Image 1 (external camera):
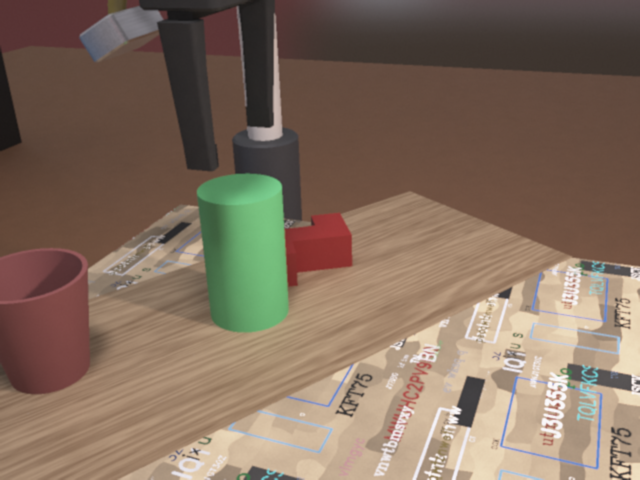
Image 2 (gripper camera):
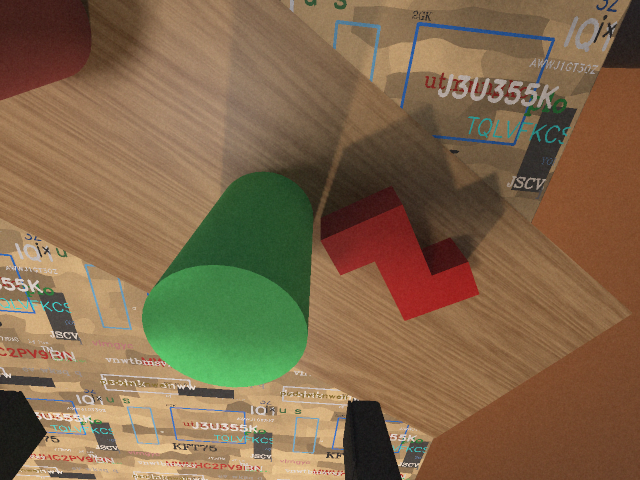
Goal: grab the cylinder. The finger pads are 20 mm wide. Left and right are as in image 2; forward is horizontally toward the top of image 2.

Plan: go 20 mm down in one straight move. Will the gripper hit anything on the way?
No.
